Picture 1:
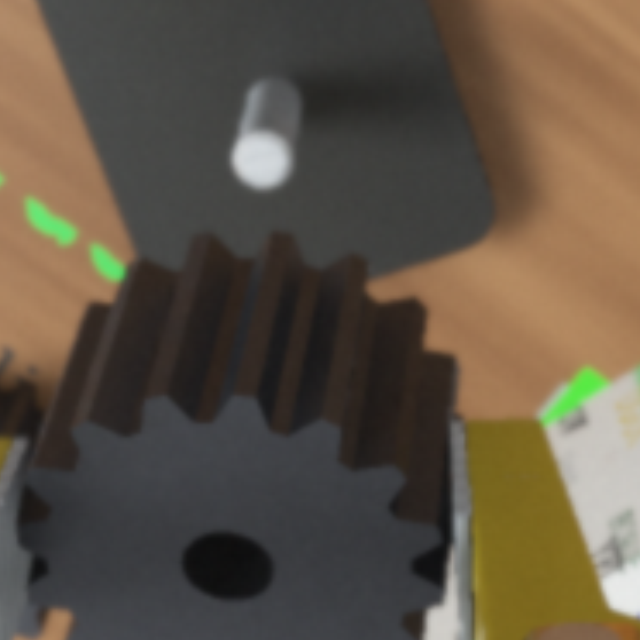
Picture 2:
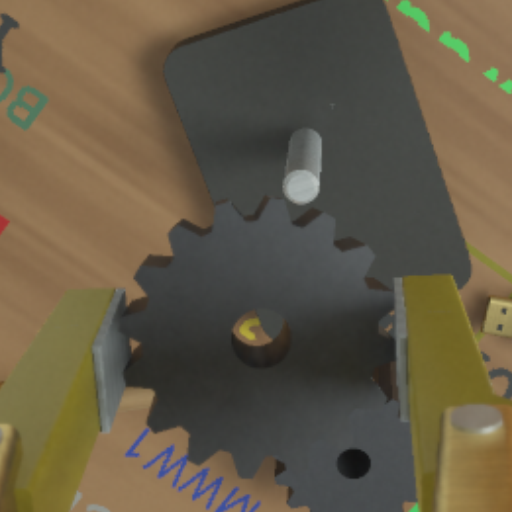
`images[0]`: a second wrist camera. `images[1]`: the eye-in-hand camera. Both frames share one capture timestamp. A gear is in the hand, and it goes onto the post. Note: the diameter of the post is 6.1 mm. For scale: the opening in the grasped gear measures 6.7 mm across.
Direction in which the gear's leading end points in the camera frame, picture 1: [0.08, -0.57, 0.82]
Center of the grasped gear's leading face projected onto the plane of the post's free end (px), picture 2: [280, 173]

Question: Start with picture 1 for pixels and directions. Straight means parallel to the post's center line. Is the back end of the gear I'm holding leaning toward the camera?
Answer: No.
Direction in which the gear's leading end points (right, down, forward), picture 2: [-0.11, -0.01, 0.99]
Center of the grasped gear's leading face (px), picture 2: [256, 319]
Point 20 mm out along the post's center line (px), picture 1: [251, 215]

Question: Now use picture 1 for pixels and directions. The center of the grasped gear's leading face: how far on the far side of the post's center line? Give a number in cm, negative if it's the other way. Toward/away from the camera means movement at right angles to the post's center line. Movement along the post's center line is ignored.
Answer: 0.20

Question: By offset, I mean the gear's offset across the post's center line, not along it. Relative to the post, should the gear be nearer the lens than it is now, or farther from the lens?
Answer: Nearer
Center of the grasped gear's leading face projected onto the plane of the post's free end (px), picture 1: [295, 186]
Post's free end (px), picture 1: [262, 161]
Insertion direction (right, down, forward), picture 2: [-0.01, -0.31, 0.95]

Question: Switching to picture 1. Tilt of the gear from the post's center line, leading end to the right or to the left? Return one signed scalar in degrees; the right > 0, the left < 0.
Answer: 2

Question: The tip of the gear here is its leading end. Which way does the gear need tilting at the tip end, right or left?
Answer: Left
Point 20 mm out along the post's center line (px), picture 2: [296, 228]
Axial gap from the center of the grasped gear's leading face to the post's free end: 6.07 cm
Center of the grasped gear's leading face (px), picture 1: [266, 394]
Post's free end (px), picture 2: [300, 188]
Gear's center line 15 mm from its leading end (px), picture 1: [237, 522]

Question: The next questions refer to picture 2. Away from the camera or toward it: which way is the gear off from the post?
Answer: toward

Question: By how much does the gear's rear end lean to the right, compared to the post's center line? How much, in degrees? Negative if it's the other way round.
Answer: 3
